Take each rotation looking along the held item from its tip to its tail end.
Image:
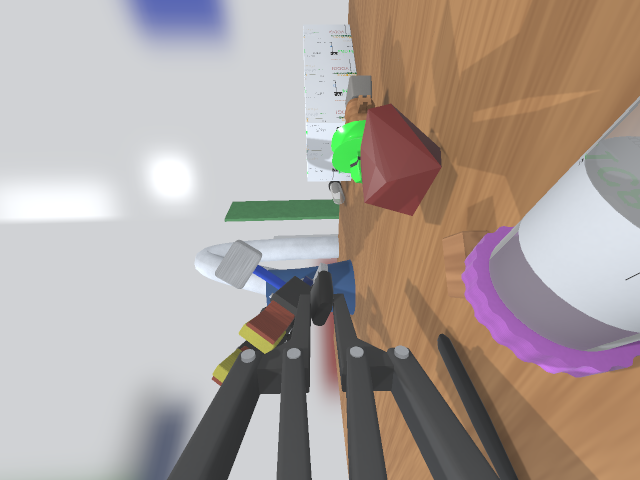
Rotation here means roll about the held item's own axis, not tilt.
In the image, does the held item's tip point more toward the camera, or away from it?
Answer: Away
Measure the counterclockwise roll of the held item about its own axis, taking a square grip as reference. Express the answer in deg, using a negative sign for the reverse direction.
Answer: 21
